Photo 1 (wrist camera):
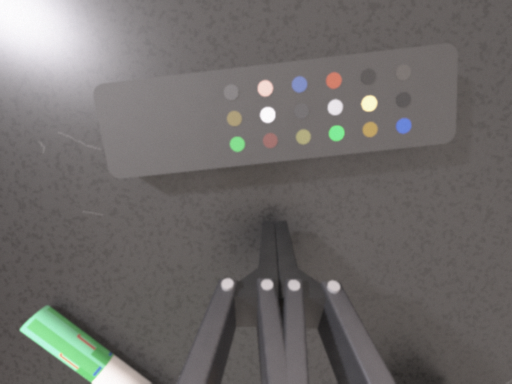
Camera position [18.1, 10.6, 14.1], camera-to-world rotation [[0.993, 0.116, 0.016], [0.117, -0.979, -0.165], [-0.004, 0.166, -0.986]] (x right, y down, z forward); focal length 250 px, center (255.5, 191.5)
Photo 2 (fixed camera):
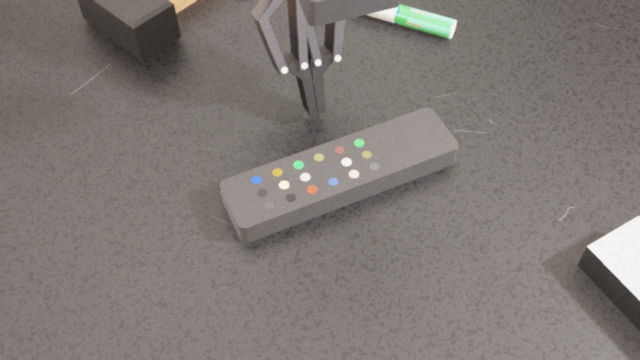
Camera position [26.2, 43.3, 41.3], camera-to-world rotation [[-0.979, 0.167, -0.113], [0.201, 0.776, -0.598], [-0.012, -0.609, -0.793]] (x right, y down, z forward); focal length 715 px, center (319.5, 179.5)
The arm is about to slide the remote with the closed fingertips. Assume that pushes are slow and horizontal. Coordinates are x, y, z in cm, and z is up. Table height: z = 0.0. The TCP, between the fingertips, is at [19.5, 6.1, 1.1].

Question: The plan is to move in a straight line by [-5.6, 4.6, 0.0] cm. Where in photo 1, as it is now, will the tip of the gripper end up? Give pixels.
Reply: [177, 137]

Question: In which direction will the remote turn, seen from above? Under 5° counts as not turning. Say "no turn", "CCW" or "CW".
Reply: CW
